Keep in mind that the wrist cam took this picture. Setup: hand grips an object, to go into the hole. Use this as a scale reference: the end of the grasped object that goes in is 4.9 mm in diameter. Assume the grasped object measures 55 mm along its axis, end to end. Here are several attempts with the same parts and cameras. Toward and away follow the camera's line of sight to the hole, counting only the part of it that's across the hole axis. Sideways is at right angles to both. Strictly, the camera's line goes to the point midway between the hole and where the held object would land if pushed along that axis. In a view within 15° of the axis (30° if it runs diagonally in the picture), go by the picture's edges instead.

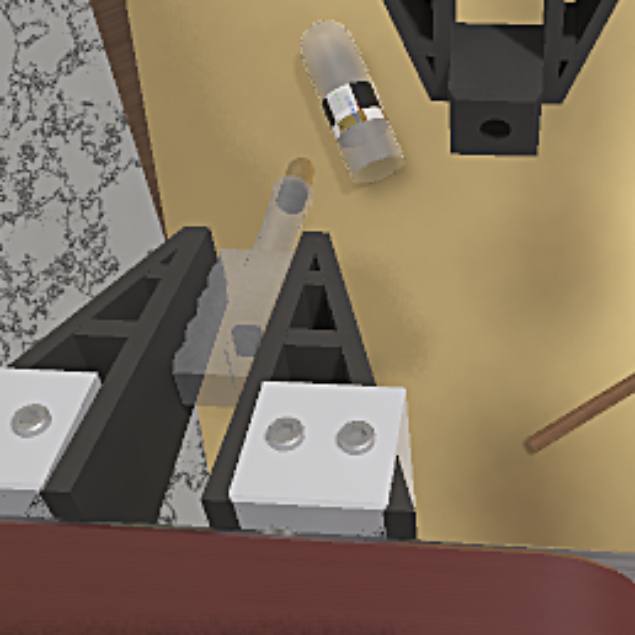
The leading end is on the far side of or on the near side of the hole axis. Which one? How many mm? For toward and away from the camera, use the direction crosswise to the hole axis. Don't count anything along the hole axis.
far side, 6 mm
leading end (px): [303, 163]
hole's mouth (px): [495, 129]

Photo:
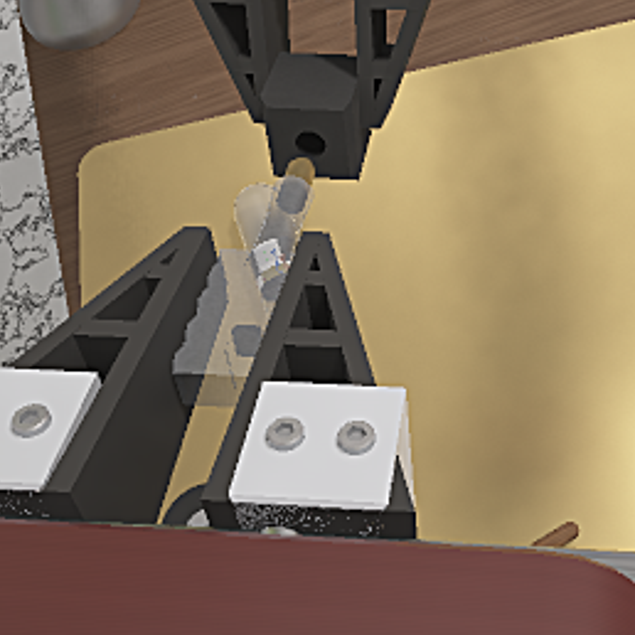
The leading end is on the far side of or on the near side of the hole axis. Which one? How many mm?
0 mm
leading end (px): [303, 163]
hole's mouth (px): [310, 144]

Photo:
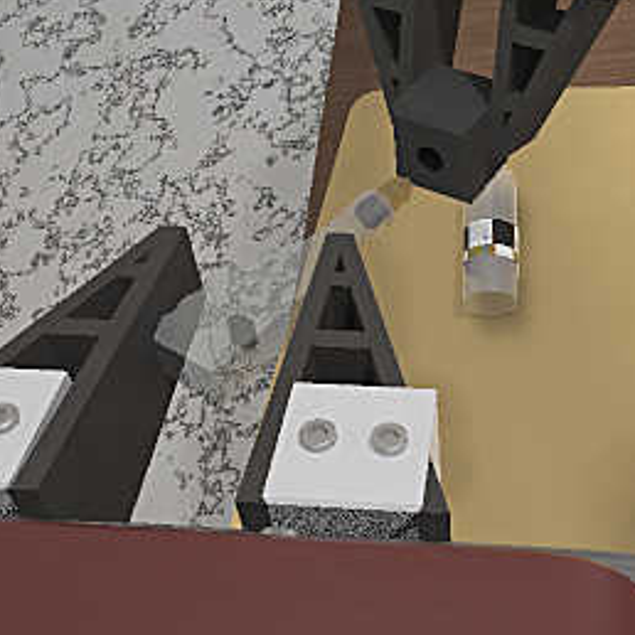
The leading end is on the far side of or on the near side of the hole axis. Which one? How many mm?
near side, 3 mm
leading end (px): [406, 183]
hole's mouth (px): [429, 159]

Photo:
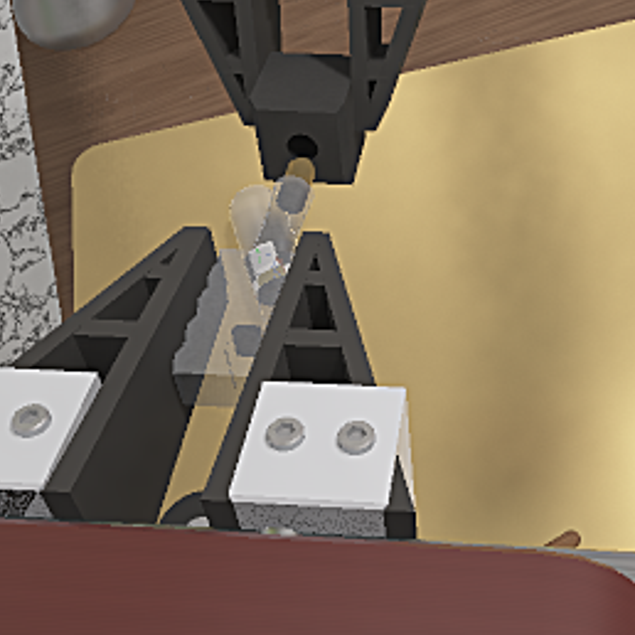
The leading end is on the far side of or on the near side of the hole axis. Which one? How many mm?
far side, 3 mm
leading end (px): [303, 163]
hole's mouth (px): [302, 147]

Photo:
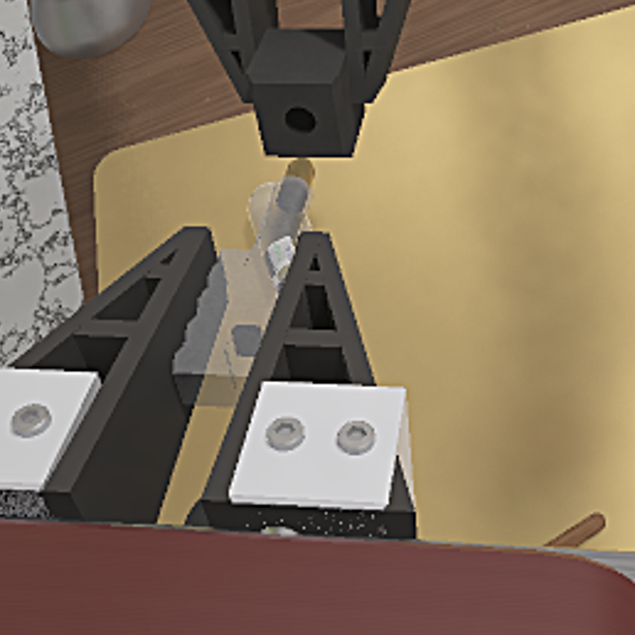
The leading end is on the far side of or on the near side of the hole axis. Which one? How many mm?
far side, 5 mm
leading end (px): [303, 163]
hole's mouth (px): [300, 120]
